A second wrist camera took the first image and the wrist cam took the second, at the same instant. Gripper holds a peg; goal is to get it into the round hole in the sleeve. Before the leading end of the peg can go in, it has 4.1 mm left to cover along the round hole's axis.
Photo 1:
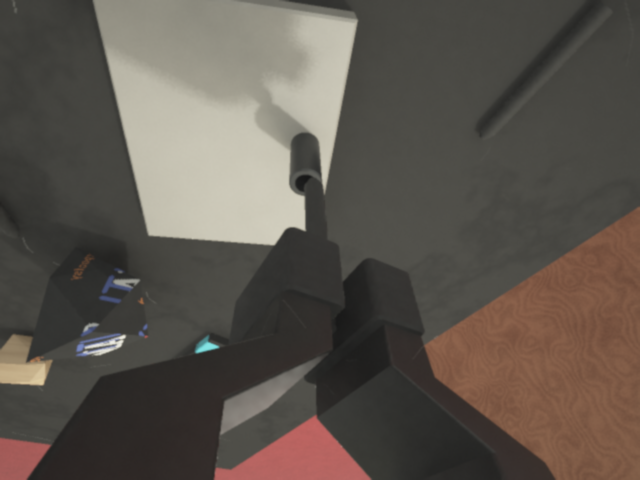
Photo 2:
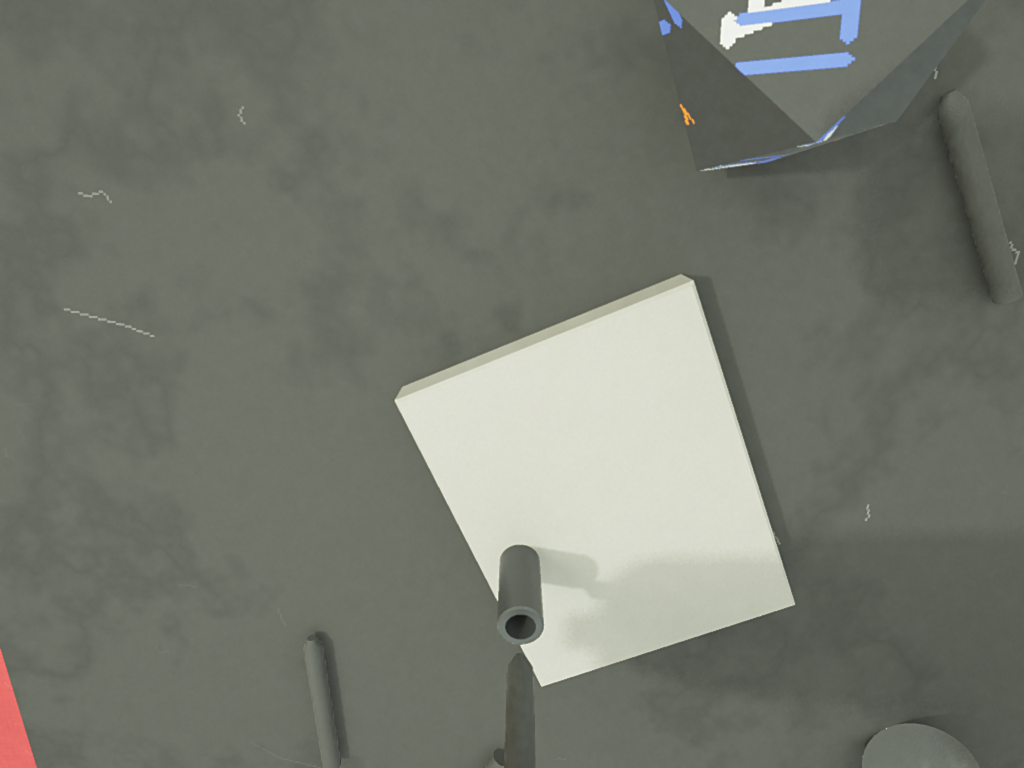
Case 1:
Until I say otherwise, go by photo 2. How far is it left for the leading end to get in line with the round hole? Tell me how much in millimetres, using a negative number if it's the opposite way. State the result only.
-0.2

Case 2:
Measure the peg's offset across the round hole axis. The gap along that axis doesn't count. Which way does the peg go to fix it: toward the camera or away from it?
Toward the camera, 4.4 mm.

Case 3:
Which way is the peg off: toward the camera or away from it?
Away from the camera, 4.4 mm.

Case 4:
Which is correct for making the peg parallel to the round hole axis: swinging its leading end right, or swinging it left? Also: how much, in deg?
Left, 1 deg
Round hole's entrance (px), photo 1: [305, 183]
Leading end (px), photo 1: [313, 181]
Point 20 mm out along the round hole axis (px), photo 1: [306, 226]
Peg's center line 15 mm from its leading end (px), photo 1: [315, 213]
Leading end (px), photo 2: [520, 657]
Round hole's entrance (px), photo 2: [520, 627]
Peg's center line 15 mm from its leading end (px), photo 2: [520, 718]
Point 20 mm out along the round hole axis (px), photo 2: [521, 704]
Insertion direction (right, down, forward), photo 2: [0.00, -0.32, 0.95]
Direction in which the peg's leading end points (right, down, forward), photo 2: [0.01, -0.32, 0.95]
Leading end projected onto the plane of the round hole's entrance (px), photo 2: [520, 643]
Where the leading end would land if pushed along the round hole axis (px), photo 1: [313, 173]

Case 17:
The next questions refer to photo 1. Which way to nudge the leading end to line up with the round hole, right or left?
Left

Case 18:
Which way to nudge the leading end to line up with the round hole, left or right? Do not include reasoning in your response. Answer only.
Left
